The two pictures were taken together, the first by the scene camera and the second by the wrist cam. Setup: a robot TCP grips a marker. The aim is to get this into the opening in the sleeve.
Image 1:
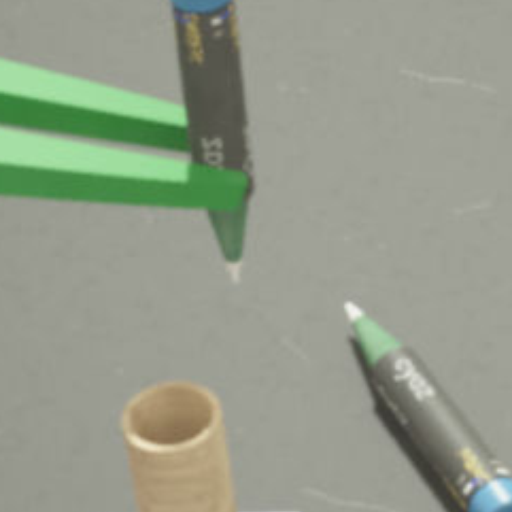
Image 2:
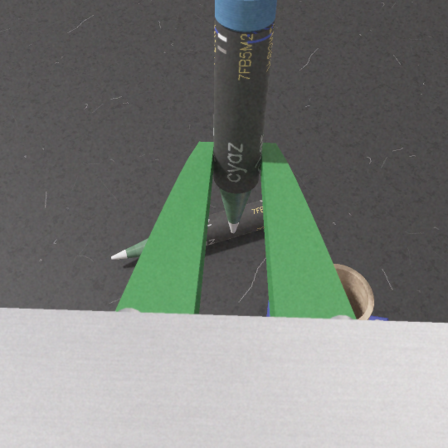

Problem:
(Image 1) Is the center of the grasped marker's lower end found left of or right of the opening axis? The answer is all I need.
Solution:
right
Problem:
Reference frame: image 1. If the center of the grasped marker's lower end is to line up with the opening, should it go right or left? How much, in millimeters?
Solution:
left, 22.3 mm
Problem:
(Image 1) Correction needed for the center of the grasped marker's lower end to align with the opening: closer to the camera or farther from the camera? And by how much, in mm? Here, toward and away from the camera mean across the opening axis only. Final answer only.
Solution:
closer, 37.7 mm
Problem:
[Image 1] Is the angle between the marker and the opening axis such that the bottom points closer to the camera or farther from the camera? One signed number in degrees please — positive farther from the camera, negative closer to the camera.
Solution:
1
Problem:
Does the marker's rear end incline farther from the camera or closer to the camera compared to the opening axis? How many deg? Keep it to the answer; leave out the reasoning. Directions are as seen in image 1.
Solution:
closer, 1 degree
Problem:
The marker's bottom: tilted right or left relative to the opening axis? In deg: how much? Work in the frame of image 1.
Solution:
left, 1 degree
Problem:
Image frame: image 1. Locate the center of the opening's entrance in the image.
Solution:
(171, 416)
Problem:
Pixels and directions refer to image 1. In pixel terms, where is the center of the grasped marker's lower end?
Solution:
(235, 280)
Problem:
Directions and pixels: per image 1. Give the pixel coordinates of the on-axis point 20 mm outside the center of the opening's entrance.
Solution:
(161, 359)
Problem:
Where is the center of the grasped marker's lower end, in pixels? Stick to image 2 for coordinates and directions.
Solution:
(233, 231)
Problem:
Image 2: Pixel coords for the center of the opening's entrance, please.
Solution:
(338, 294)
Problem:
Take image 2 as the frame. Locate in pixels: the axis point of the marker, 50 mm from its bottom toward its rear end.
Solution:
(238, 138)
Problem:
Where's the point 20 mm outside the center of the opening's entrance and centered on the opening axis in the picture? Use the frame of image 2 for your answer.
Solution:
(347, 265)
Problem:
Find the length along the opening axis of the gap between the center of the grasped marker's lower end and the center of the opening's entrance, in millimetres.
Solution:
9.9 mm
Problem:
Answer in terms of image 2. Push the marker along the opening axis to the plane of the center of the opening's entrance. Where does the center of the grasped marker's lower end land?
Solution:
(232, 246)
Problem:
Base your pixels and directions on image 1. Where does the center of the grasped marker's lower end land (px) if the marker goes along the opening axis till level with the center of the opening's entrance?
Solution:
(239, 307)
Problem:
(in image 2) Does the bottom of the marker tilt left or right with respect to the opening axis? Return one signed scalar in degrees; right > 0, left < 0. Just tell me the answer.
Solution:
-1
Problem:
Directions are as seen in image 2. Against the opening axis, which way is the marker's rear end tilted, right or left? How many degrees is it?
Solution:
right, 1 degree
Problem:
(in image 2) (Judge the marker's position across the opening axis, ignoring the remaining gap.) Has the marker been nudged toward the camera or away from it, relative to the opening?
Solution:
Away from it
